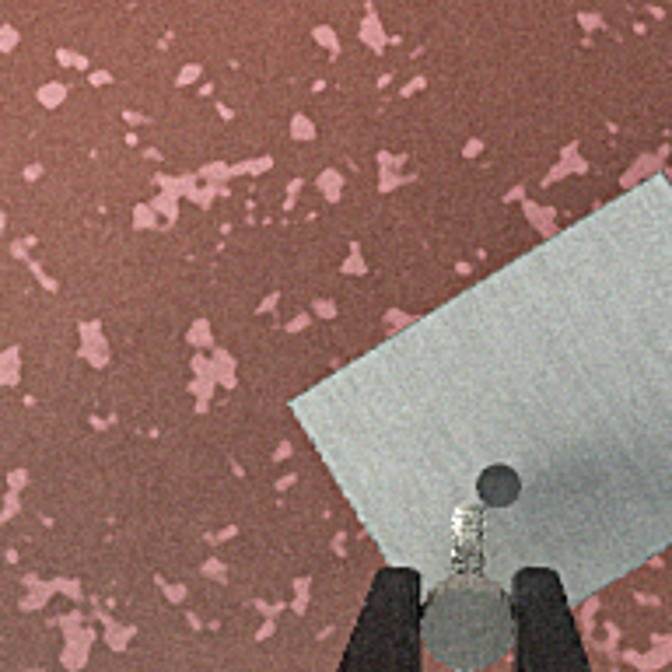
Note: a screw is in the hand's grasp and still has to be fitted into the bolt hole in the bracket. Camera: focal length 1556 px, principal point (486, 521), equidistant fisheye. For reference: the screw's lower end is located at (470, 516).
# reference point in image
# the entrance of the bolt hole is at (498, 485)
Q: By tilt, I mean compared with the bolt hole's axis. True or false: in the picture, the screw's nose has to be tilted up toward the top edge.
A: False
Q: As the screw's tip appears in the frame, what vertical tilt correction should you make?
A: Tip tilted down
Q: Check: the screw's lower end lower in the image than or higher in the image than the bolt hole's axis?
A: lower
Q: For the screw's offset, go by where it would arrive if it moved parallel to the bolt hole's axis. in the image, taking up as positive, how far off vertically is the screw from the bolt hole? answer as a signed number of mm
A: -4 mm
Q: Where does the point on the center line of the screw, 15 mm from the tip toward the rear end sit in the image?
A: (468, 576)
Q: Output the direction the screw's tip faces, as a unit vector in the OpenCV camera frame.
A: [0.00, -0.43, 0.90]
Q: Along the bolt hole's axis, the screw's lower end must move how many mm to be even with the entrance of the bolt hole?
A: Hard to tell from nearly end-on: about 0 to 19 mm. A side view would settle it.
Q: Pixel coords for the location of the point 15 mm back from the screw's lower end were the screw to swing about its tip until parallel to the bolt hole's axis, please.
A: (467, 517)
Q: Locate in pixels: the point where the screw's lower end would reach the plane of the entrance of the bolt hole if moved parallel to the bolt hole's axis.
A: (470, 516)
